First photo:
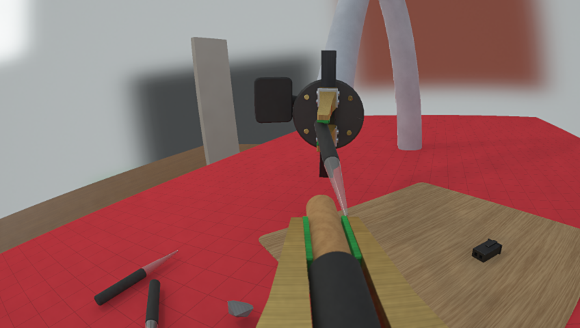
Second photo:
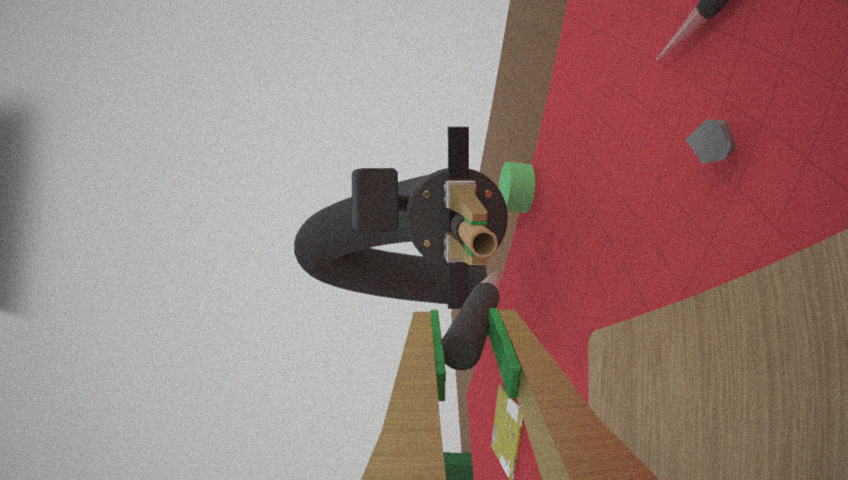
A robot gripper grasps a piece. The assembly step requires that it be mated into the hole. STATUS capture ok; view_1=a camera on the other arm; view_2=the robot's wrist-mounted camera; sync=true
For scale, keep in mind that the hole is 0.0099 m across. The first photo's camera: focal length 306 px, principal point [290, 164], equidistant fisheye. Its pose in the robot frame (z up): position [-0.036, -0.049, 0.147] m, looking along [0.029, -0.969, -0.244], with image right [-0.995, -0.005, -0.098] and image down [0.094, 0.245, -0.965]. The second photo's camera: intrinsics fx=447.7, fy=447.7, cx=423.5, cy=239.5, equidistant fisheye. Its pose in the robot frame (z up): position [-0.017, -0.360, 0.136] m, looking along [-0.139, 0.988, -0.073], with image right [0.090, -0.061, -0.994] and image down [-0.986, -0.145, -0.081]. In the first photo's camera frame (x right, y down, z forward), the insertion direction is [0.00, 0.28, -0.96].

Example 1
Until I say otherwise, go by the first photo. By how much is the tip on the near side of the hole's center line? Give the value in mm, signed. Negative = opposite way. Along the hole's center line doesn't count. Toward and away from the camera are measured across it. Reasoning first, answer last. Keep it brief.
The first photo: tip at [346, 216], hole at [320, 207]
The second photo: tip at [496, 271], hole at [483, 243]
Let g be the gap along the axis, d the offset away from the first photo's camera, and s the offset to the right in the first photo
s ≈ 9.7 mm
In the first photo it looks -6.4 mm out along the axis: 0.42 g - 0.9 d + 0.08 s = -6.4
In the second photo it looks 12.6 mm out along the axis: 0.22 g + 0.88 d + 0.42 s = 12.6
Solving: g = 2.4 mm, d = 9.1 mm
Answer: -9.1
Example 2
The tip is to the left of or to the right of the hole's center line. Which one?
Right
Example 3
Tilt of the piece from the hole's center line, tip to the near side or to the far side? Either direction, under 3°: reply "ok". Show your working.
Tip at [346, 216]
50 mm back along its center line: [330, 159]
If it were straight, that would be at [332, 179]
The difference has a component of 20.9 px to the near side
At about 1.61 px/mm, that's 20.9 / 1.61 = 13.0 mm
Its rear end leans asin(13.0 / 50) = 15° that way, so its tip points to the far side
Answer: Far side
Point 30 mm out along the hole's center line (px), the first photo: [315, 183]
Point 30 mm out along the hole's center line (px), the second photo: [496, 256]
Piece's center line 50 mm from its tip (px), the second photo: [484, 298]
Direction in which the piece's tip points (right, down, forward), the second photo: [0.24, -0.11, 0.97]
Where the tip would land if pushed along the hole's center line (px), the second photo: [495, 270]
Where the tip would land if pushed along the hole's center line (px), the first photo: [347, 218]
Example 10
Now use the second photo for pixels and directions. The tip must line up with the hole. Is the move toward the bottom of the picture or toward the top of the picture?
Up
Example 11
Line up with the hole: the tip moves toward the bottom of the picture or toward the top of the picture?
Up
